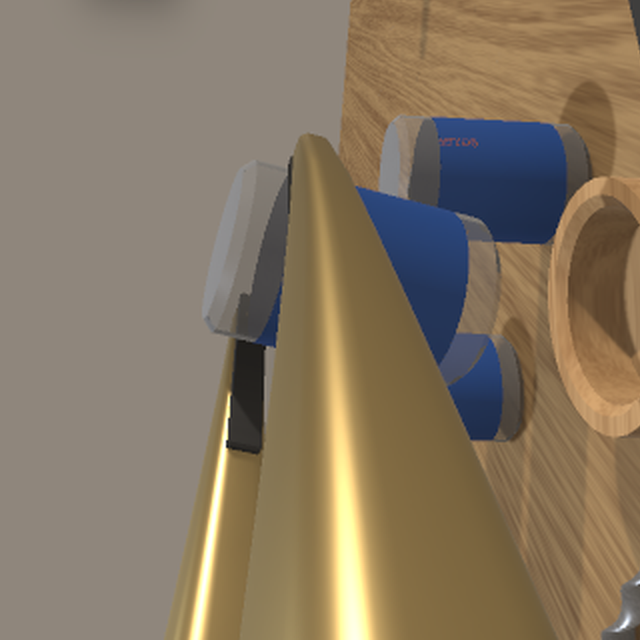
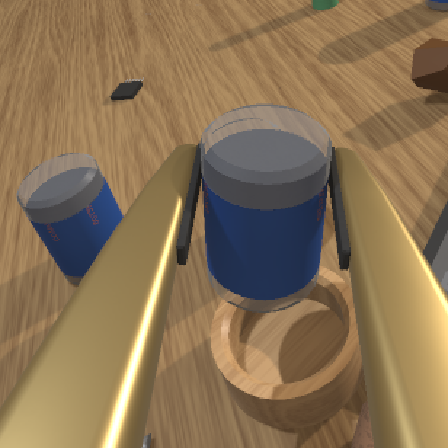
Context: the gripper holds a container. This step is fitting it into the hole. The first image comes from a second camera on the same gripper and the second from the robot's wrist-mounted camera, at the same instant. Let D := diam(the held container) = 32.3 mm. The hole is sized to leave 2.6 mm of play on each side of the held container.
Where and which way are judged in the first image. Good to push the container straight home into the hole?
No. Swing the container's tail end 10° down in the image and 8° away from the camera, pivoting on its leading end. Then push it straight in.
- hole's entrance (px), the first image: [599, 302]
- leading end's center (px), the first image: [463, 302]
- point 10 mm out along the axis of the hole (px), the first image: [547, 299]
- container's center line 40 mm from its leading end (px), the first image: [263, 252]
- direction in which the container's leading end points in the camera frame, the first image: [0.96, 0.25, 0.13]
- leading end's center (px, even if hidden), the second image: [262, 269]
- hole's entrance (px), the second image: [284, 321]
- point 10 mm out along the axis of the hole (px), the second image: [277, 302]
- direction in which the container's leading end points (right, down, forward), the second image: [-0.01, 0.85, 0.52]
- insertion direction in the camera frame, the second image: [0.22, 0.83, 0.52]
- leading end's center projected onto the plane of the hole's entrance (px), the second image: [280, 323]
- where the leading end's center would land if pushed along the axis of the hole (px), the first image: [598, 308]
